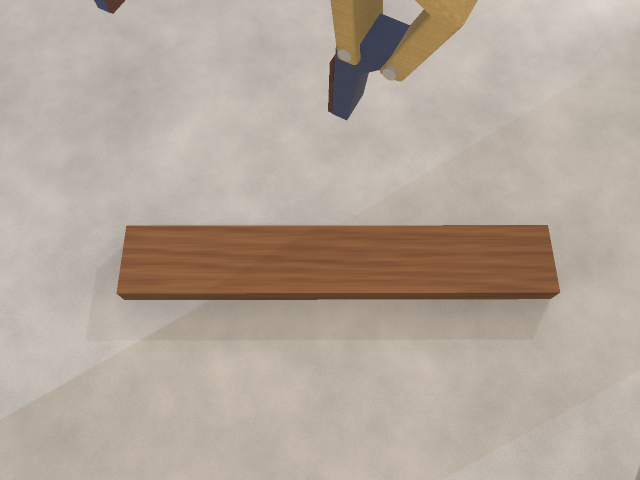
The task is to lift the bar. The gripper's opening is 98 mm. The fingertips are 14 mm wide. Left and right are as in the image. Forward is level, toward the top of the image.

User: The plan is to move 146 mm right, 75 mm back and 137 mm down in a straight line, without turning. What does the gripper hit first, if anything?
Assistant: The bar
